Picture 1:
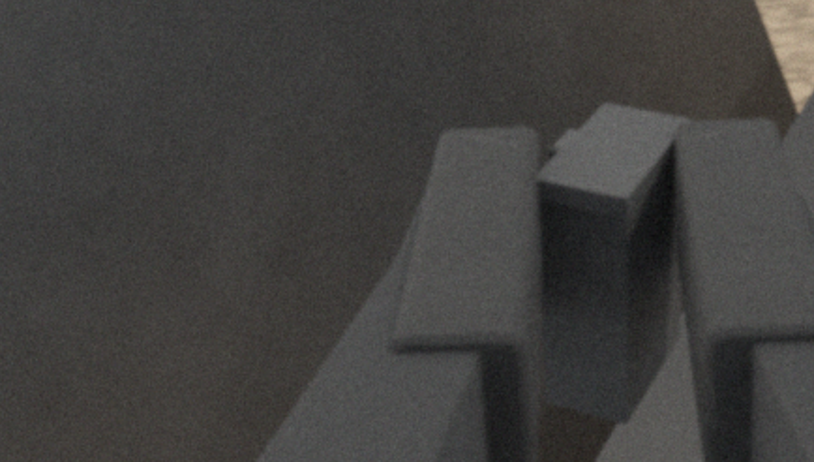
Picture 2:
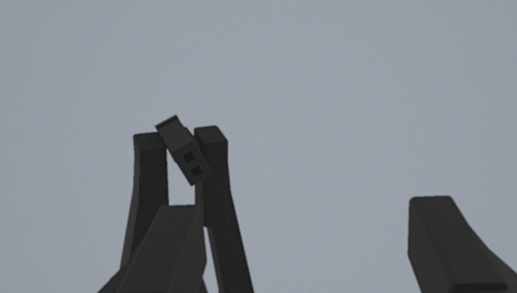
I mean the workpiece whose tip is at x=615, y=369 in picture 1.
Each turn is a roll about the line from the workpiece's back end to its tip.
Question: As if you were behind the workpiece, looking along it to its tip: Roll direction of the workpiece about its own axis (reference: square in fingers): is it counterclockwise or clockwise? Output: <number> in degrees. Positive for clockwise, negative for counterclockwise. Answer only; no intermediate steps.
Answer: +24

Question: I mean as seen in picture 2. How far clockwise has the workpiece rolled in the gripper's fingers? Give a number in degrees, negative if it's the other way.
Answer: -24
